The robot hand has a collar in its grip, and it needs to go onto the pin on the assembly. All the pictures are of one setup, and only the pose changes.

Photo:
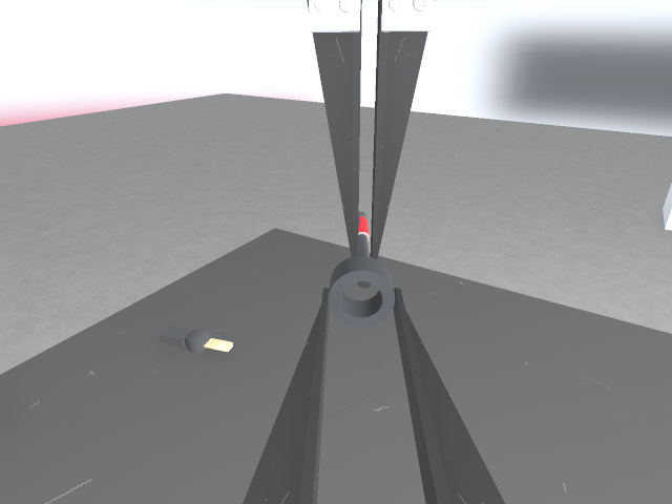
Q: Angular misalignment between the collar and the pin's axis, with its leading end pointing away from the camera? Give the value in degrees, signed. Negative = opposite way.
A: 0
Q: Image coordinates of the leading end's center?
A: x=360, y=283

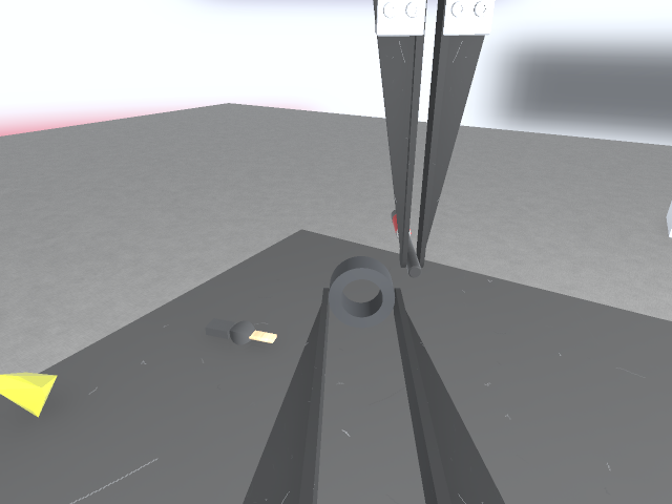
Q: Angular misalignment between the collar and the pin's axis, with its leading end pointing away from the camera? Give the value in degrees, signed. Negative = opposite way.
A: 4
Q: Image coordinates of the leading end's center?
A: x=360, y=285

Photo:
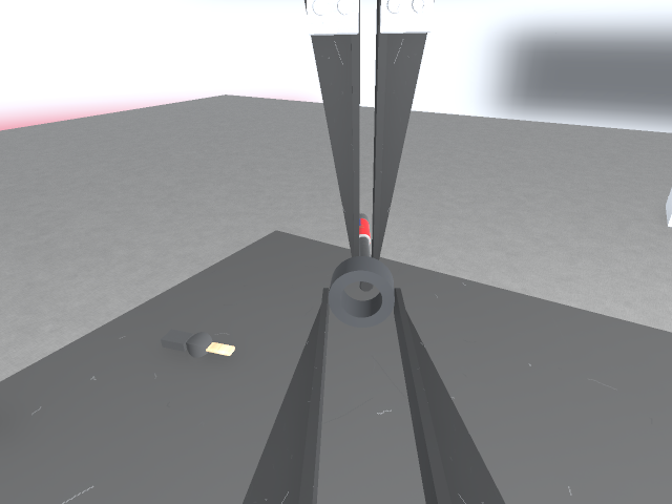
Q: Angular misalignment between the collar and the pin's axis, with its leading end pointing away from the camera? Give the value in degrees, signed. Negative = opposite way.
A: 0
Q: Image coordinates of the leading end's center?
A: x=362, y=283

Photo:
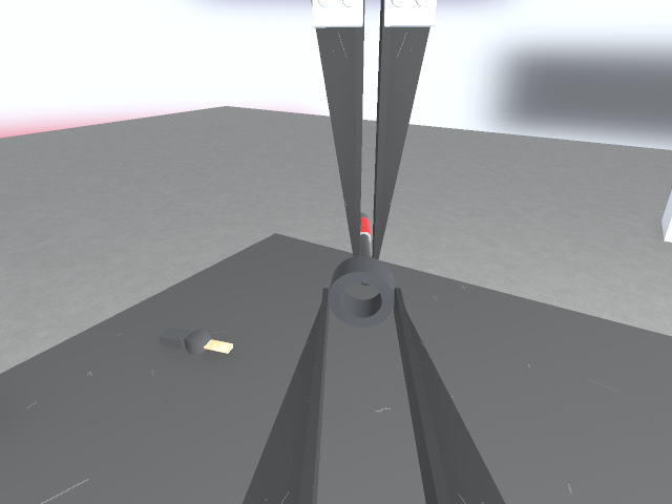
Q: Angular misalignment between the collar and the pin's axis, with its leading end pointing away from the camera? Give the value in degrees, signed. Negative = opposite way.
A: -4
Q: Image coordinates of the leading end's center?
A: x=362, y=283

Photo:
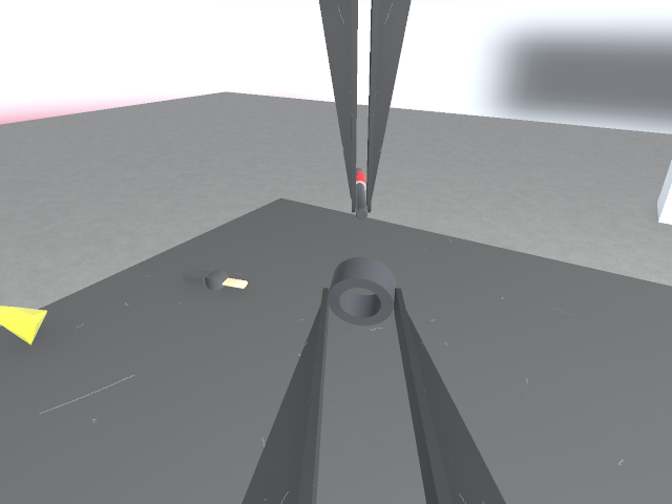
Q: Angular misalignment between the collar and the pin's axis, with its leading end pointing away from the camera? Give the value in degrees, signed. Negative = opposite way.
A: -13
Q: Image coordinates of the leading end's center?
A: x=364, y=280

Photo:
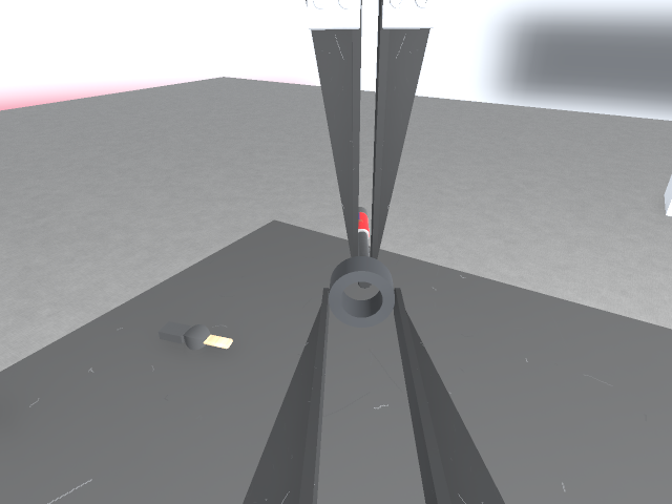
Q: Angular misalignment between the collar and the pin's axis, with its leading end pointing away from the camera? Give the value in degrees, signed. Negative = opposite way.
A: 1
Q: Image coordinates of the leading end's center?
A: x=361, y=283
